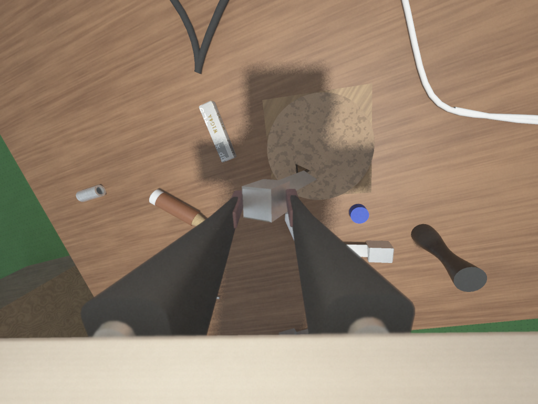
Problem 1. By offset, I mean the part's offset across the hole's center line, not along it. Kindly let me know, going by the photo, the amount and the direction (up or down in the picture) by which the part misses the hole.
Down, 3.7 mm
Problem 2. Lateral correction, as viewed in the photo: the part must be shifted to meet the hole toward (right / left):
Left
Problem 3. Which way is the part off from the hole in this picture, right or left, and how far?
Right, 6.2 mm
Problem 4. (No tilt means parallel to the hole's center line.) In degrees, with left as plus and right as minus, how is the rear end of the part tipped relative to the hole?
+18°
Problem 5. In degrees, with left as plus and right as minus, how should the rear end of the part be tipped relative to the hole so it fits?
-18°
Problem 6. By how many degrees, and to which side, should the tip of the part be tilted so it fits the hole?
18° to the left
